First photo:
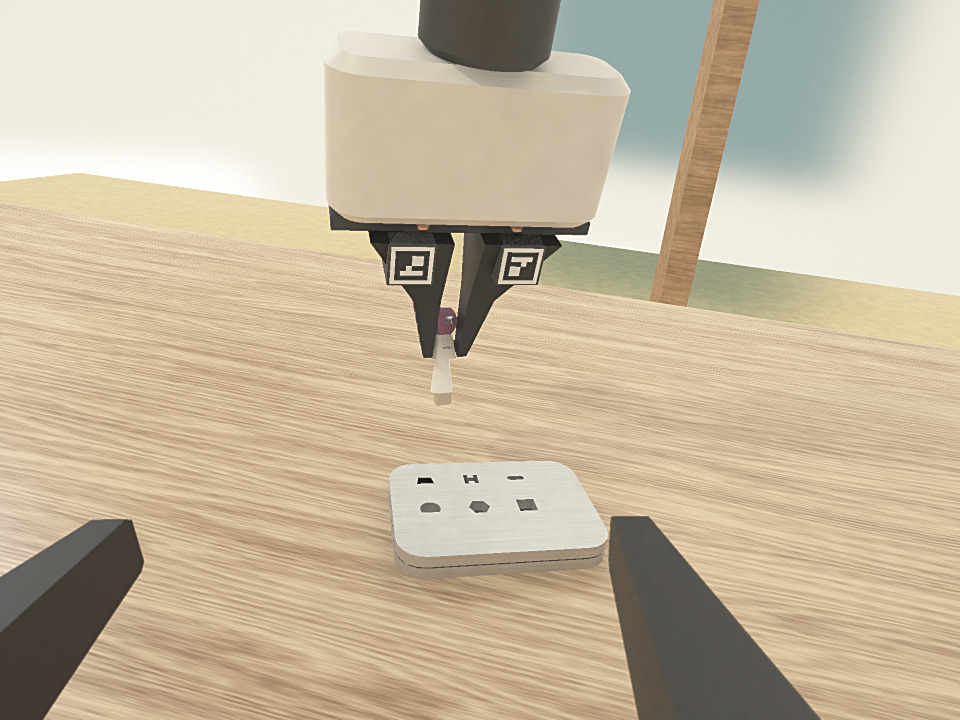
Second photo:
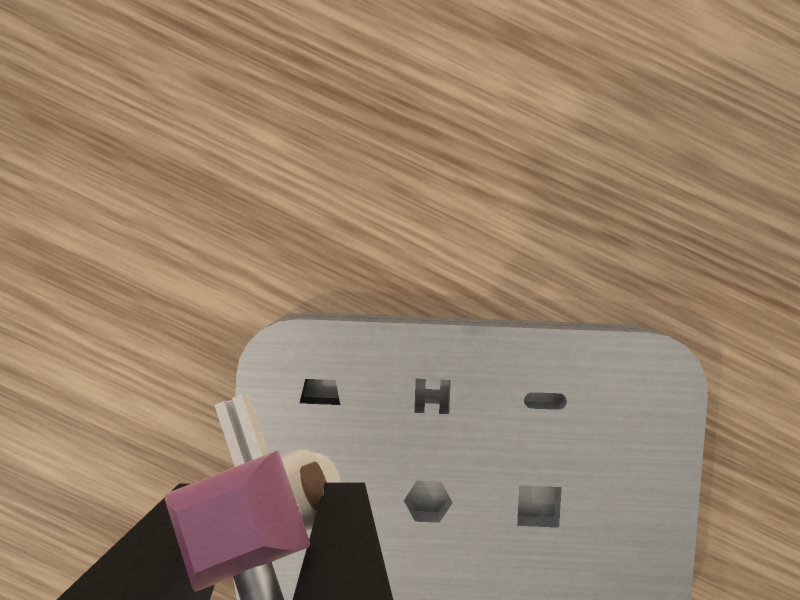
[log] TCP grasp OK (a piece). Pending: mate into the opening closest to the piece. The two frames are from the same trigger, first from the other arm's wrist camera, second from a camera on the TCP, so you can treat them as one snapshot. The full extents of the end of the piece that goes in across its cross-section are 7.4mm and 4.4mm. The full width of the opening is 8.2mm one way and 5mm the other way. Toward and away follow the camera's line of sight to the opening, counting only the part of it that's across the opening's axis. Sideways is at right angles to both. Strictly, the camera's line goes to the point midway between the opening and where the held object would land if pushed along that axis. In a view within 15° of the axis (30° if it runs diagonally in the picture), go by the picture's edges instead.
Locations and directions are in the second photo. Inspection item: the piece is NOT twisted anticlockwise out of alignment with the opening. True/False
False
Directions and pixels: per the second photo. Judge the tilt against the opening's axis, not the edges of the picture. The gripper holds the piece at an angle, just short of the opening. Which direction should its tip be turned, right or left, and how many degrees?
Left, 8 degrees
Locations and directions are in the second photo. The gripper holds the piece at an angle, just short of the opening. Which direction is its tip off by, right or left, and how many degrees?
Right, 8 degrees
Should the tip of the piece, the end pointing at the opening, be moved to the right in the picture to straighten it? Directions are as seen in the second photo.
No
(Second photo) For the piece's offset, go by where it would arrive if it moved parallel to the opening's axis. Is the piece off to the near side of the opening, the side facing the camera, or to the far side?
far
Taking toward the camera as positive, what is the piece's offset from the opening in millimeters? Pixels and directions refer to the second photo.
-0.6 mm
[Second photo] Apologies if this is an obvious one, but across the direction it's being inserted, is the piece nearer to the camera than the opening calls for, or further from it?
further
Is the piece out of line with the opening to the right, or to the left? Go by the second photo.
right
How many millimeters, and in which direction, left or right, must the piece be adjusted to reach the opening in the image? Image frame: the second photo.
5.2 mm, left
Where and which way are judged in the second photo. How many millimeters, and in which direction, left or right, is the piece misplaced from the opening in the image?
5.2 mm, right
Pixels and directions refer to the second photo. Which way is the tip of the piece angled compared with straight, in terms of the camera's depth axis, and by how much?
Away from the camera, 14°
